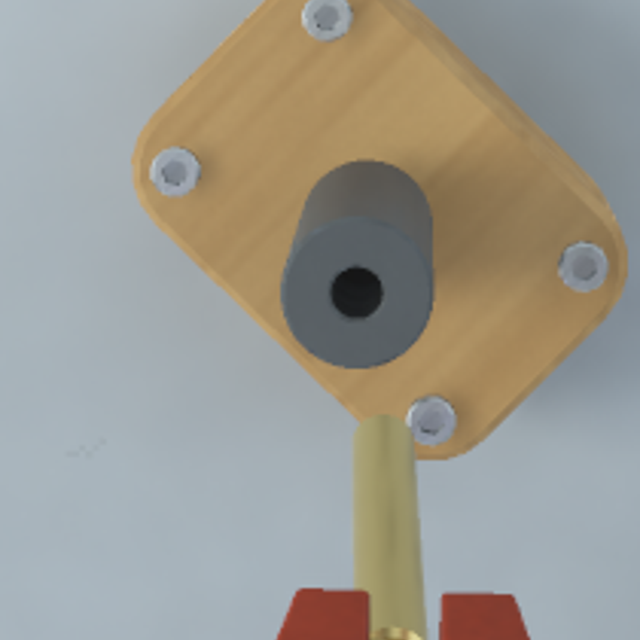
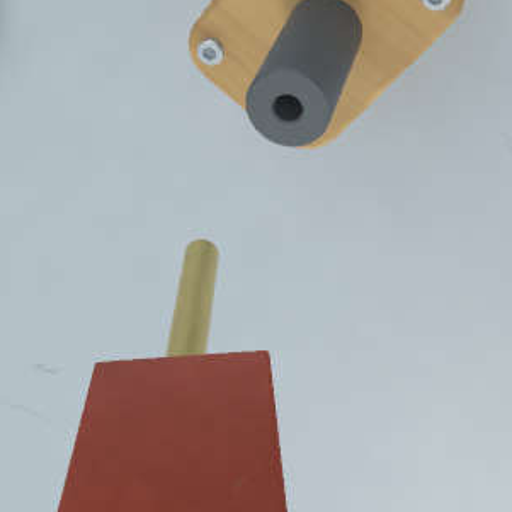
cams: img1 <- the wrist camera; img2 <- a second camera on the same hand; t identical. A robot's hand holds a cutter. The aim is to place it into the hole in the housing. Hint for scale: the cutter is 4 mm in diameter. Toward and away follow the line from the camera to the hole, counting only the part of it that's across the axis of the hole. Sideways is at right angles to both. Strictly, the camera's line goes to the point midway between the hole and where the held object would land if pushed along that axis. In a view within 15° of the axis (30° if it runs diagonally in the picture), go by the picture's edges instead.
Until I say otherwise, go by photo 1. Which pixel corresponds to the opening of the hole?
[357, 293]
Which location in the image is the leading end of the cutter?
[383, 440]
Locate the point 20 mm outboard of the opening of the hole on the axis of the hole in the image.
[348, 353]
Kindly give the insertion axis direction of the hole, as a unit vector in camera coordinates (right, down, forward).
[0.01, -0.03, 1.00]
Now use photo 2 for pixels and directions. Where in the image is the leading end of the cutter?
[202, 253]
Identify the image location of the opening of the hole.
[287, 108]
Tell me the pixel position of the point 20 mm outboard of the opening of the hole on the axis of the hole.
[255, 175]
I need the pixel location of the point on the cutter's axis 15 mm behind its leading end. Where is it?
[189, 329]
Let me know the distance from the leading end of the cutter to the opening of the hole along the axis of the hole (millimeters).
43.5 mm
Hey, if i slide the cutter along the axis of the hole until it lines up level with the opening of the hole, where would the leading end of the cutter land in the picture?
[283, 90]
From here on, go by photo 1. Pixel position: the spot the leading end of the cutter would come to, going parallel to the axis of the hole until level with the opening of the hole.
[392, 290]
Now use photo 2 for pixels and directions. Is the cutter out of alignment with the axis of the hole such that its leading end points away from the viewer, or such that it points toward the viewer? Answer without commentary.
Away
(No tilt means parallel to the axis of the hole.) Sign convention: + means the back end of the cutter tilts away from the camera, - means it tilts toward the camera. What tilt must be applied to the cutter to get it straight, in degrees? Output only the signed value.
+8
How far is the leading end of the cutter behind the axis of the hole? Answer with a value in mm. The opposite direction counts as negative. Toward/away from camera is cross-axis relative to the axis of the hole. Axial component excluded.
-2.5
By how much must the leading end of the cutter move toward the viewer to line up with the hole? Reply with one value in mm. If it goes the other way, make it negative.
-2.5
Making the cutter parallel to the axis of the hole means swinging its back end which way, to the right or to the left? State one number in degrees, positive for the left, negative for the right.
9
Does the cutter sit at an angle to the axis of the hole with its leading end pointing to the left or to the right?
Left
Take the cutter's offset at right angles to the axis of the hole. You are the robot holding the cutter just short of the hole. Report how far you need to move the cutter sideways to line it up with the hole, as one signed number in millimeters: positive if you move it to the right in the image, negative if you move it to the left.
+1.7 mm
